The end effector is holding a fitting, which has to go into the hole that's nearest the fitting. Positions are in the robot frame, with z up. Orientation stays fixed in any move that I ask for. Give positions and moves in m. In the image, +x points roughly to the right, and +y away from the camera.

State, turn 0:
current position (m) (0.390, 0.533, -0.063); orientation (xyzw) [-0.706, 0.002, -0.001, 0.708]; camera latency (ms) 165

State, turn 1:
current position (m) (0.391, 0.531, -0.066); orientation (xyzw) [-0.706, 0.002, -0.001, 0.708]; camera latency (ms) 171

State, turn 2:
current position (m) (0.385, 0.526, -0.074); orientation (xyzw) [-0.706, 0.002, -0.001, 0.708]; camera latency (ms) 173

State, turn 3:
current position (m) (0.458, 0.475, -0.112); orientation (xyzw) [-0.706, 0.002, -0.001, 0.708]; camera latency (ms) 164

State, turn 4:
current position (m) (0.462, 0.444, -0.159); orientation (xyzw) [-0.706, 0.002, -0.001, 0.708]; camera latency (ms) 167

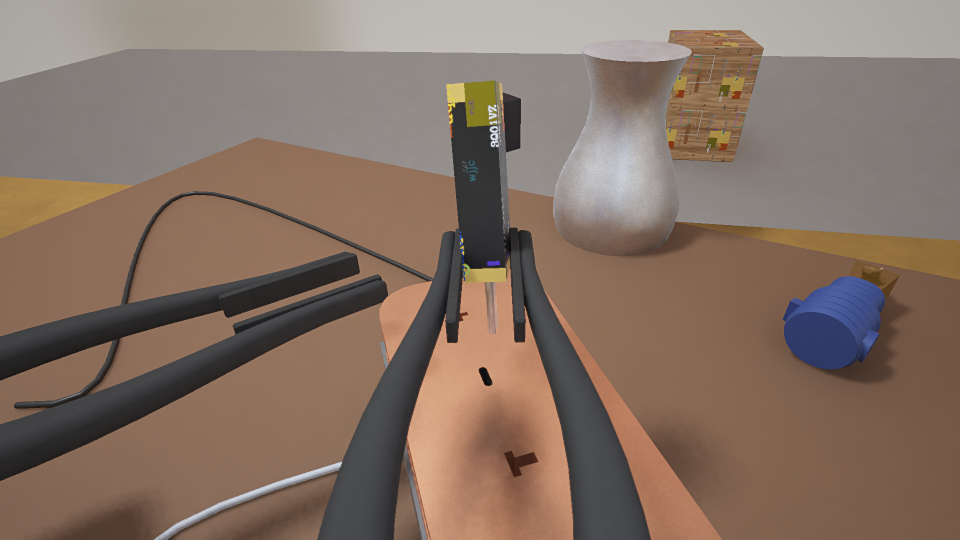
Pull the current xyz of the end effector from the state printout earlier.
(0.462, 0.444, -0.159)
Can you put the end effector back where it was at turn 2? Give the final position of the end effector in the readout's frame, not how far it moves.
(0.385, 0.526, -0.074)
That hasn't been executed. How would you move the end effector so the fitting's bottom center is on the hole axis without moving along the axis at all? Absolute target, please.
(0.460, 0.440, -0.159)
